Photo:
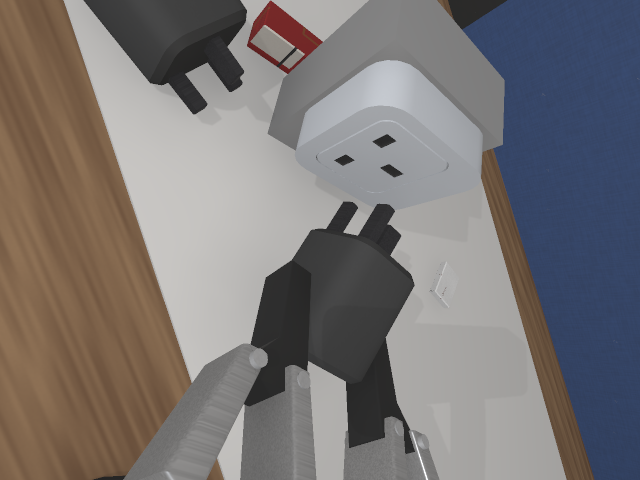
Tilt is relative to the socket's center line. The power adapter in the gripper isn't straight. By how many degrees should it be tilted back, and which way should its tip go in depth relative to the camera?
4°, tip away from the camera
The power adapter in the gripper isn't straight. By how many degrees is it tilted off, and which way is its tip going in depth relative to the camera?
4°, tip toward the camera
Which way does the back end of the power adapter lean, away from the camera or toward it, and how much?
Away from the camera, 4 degrees.
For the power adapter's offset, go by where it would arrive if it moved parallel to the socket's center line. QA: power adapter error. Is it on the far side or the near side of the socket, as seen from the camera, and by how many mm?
Far side, 7.4 mm
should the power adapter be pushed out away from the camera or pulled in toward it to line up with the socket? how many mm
pulled in toward the camera, 7.4 mm
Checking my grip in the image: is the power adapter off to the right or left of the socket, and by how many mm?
Right, 4.5 mm
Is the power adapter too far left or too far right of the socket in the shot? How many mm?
Right, 4.5 mm
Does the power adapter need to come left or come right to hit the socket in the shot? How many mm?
Left, 4.5 mm
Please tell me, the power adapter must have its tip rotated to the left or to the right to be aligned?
To the left.
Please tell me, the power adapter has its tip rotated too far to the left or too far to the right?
Too far to the right.
